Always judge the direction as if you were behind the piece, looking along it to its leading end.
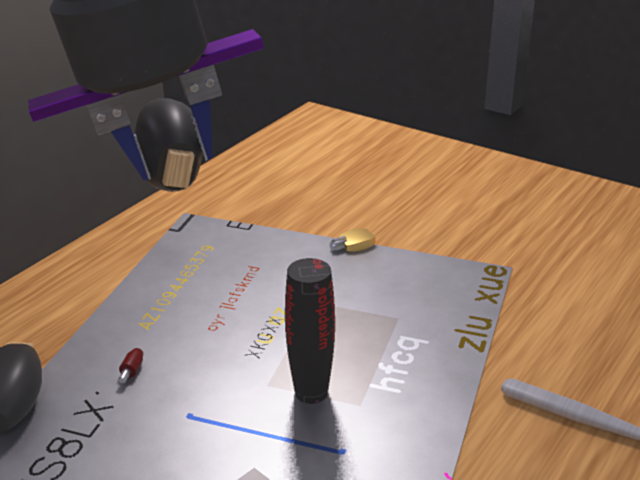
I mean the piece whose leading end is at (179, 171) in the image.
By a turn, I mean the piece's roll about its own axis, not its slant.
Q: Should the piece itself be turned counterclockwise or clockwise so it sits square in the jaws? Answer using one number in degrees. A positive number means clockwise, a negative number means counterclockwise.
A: +27
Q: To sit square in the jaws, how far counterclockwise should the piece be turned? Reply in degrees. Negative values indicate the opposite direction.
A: -27
